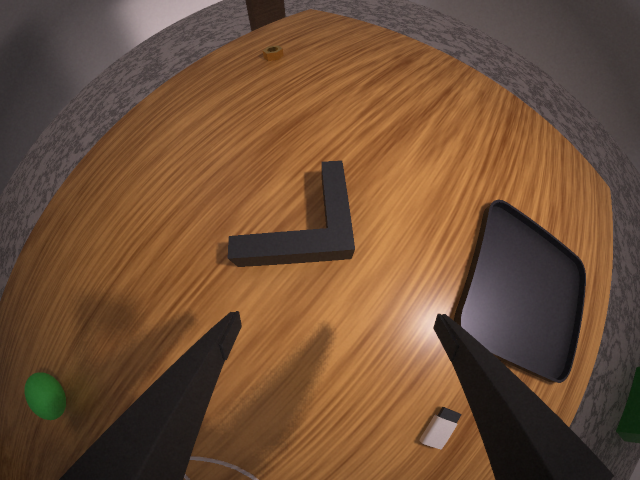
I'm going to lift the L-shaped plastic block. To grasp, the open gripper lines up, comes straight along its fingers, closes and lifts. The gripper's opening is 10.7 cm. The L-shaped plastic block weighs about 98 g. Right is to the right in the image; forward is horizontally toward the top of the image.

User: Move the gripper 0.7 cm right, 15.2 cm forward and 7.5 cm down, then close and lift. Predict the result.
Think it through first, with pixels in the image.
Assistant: Open fingertips: (286, 169) and (388, 172)
Their height above the table: 1.6 cm
Way in: clear.
The fingers overlap it by 2.1 cm from their tips.
Width at the pads: 2.1 cm
Once gripped, the pads press on it head-on.
Weight: about 98 g
Center of mass: (309, 227)
The pads can hold that.
Answer: It's held firmly, and lifts cleanly.
